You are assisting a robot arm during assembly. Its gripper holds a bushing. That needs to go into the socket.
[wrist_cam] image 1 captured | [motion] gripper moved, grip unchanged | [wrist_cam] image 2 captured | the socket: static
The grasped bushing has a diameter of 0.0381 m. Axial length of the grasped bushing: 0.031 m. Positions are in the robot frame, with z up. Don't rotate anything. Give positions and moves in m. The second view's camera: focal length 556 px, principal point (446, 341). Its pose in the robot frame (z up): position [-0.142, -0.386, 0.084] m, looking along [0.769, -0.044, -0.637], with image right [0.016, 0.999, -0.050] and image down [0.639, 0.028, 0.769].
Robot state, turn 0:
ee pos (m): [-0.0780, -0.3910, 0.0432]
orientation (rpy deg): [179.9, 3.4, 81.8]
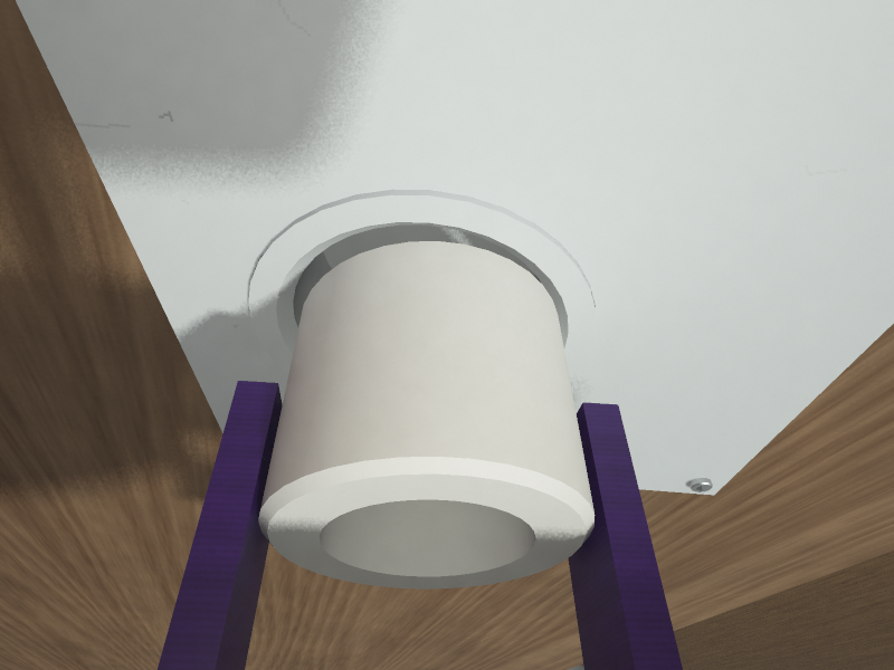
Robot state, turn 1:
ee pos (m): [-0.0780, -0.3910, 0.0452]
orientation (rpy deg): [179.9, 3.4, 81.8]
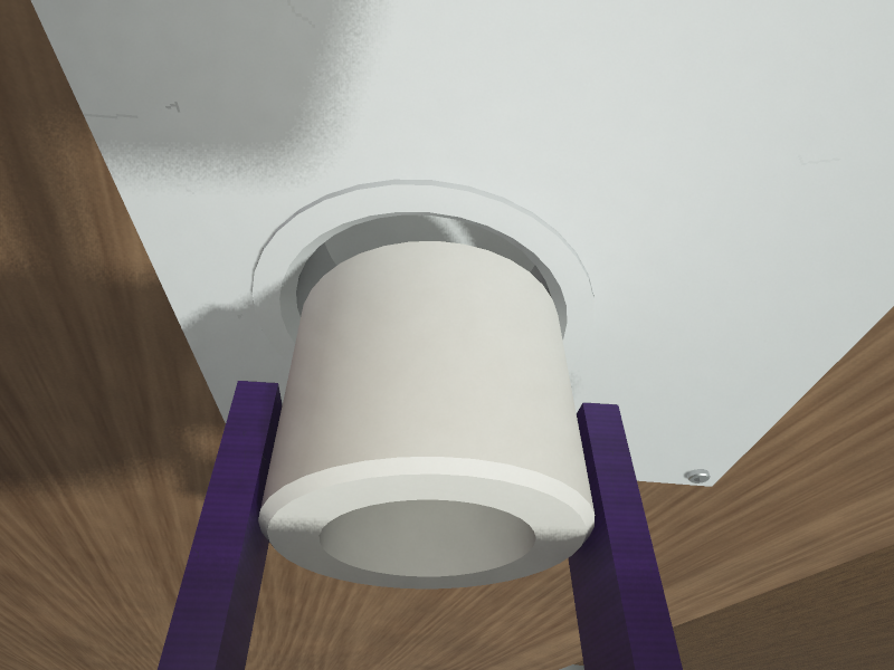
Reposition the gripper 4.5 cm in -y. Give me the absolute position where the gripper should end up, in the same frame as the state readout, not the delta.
[-0.0780, -0.4360, 0.0452]
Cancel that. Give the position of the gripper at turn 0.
[-0.0780, -0.3910, 0.0432]
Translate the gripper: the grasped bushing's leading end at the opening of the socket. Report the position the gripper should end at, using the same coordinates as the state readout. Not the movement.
[-0.0769, -0.3924, 0.0419]
